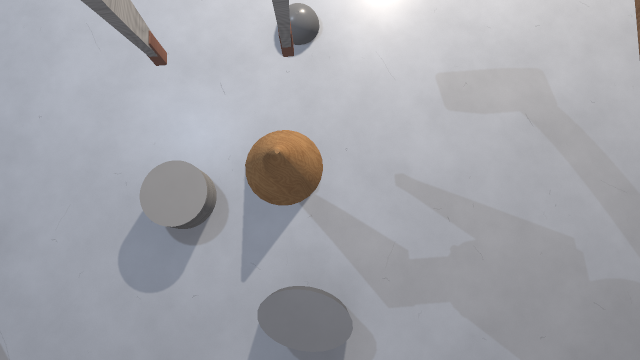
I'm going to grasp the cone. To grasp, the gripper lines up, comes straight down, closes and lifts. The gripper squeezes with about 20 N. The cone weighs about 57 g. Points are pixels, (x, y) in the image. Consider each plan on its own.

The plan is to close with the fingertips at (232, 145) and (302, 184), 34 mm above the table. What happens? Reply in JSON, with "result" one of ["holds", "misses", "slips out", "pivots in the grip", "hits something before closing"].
{"result": "slips out"}

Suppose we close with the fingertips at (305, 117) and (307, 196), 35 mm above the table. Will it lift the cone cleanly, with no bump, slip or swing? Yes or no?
No
